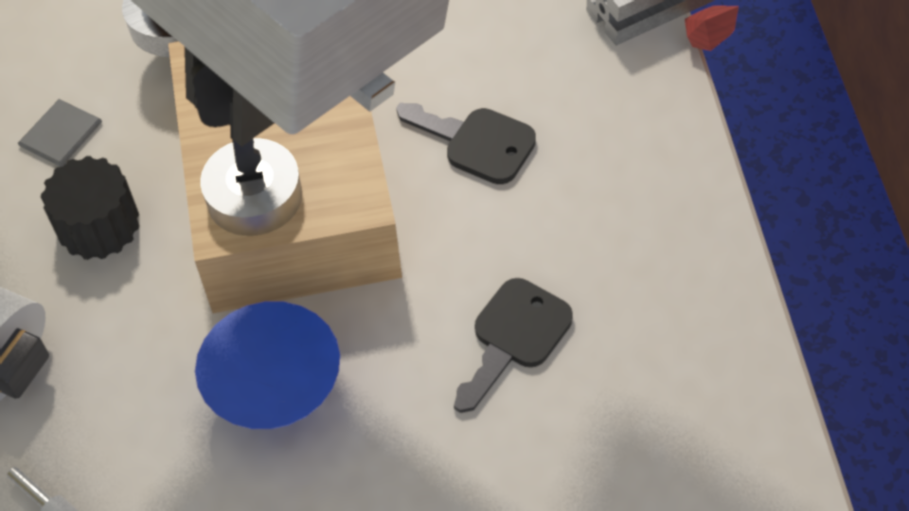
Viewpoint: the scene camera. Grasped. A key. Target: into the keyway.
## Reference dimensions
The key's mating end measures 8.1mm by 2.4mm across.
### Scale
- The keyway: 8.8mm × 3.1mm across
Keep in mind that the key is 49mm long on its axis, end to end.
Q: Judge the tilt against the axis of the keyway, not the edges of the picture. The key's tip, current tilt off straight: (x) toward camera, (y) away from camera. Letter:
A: x
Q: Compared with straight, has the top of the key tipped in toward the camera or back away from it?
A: It has tipped 3 degrees back away from the camera.
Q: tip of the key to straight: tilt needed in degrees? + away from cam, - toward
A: +3°
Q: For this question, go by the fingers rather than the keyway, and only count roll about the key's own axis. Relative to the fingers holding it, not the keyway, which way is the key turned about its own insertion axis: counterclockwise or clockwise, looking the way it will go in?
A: Clockwise
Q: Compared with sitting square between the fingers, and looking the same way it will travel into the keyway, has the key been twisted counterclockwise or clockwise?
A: clockwise
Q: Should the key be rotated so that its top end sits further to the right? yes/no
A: no
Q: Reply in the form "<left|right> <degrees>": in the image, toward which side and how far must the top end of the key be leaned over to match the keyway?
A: left 5
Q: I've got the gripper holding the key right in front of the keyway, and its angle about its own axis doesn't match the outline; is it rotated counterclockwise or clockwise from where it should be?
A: It's rotated 8° counterclockwise from where it should be.
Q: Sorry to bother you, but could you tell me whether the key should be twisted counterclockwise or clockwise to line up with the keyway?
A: Clockwise
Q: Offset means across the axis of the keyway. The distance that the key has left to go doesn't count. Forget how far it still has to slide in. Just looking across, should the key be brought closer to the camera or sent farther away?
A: closer
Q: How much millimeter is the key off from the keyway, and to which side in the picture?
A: 1 mm to the right
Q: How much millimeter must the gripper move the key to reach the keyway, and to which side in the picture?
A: 1 mm to the left
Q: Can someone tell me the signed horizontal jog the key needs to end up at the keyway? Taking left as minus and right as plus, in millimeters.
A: -1 mm
